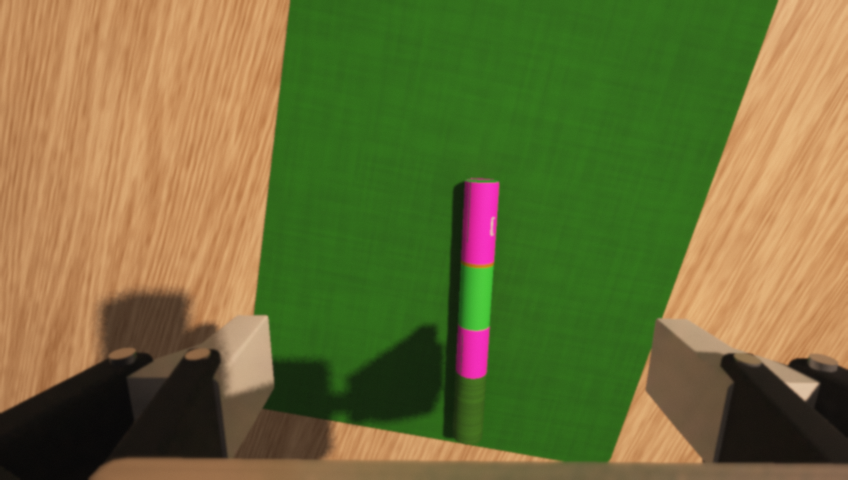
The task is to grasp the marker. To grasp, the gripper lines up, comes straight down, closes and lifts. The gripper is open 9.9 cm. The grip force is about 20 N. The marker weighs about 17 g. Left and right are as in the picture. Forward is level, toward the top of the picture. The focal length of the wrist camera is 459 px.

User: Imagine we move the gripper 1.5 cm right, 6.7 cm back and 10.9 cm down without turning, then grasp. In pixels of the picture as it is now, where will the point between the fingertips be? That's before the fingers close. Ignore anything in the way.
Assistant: (471, 366)

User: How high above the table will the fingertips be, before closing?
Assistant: 0.7 cm

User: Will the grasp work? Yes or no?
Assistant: Yes

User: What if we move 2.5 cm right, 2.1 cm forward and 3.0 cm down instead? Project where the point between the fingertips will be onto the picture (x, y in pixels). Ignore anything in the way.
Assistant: (534, 246)

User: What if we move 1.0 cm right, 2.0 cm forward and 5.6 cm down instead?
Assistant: (477, 229)

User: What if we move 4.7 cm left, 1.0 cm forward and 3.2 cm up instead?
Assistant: (226, 390)

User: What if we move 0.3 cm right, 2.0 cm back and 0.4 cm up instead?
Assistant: (470, 429)

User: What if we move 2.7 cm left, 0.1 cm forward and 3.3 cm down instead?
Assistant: (370, 300)

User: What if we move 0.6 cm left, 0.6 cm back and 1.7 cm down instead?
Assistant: (434, 344)

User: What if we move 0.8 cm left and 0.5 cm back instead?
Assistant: (429, 370)
